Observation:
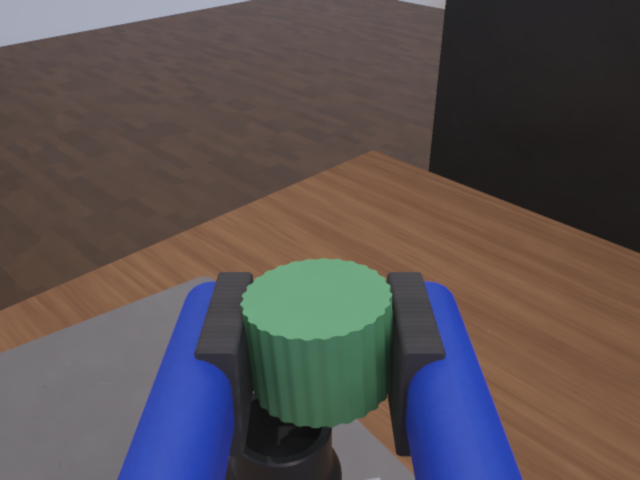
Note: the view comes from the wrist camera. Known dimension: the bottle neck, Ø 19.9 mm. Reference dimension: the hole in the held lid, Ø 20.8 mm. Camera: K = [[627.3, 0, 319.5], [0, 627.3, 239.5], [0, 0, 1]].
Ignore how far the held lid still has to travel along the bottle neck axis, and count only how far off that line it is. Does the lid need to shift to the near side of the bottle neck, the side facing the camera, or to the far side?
far

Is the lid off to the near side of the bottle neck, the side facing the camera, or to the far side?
near

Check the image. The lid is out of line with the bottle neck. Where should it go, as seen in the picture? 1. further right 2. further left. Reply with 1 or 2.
2

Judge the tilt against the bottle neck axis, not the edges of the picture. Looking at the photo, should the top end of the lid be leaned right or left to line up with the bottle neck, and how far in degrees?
Right, 4°

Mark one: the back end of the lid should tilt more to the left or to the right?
right

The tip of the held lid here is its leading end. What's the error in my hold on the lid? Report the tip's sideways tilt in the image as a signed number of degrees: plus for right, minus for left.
4°

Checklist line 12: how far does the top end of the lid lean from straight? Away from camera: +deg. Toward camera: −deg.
5°
